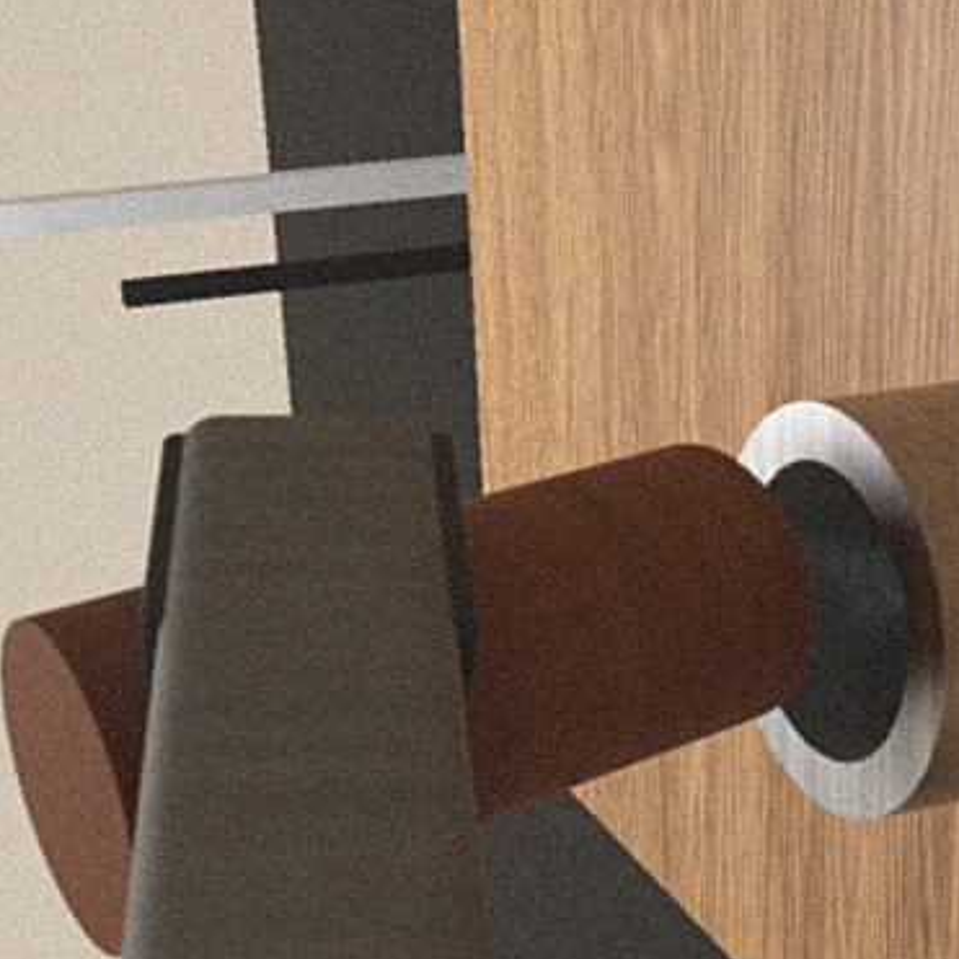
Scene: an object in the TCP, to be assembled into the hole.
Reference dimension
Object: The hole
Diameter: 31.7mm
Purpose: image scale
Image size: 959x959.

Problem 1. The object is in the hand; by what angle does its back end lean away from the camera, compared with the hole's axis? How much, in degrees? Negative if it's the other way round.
-15.0
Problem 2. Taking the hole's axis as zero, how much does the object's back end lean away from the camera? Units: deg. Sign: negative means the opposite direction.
-15.0
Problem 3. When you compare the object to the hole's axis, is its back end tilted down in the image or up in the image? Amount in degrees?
down, 7.4 degrees
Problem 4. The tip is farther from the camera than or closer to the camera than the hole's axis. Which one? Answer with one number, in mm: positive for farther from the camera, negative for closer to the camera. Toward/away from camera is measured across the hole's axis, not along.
5
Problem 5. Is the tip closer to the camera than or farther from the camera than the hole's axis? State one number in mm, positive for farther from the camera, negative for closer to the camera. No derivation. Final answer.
5
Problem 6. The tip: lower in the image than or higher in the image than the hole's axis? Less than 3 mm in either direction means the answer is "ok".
higher
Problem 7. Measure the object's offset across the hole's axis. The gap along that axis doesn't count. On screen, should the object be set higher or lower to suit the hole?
lower
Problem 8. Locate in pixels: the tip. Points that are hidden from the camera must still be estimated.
[705, 583]
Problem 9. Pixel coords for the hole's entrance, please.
[819, 611]
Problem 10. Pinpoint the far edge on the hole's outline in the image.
[750, 620]
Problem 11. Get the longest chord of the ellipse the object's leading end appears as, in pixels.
286 px
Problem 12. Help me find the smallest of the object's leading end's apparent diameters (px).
187 px
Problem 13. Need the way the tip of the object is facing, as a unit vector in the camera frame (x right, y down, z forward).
[0.87, -0.25, 0.43]
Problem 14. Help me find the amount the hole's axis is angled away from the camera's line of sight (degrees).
61.6 degrees
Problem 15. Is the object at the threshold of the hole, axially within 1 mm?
no
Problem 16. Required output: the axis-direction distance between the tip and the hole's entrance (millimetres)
9 mm
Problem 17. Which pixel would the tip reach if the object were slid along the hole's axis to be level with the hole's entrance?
[787, 570]
